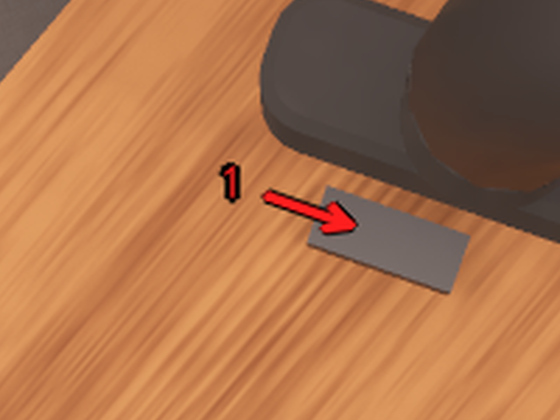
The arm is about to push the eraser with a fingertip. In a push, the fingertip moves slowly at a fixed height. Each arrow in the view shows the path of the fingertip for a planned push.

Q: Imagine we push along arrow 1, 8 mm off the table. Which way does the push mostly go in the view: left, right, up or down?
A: right

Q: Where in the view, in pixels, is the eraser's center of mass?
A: (387, 241)

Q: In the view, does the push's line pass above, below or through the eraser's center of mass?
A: Through it

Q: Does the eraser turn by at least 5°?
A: No.
